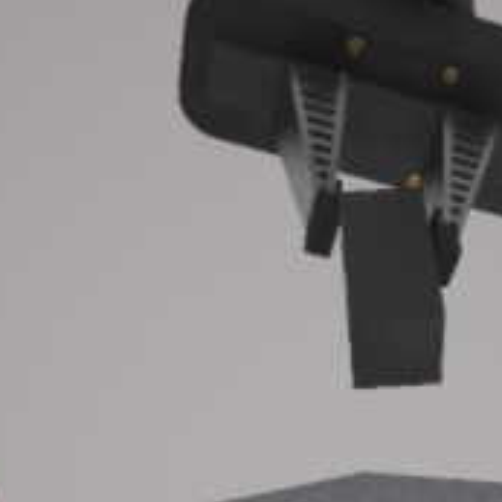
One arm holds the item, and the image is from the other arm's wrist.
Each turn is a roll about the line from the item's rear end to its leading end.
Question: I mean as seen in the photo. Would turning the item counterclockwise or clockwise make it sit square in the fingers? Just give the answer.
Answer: clockwise
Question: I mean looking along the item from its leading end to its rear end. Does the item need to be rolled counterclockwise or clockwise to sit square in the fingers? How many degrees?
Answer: 17° clockwise
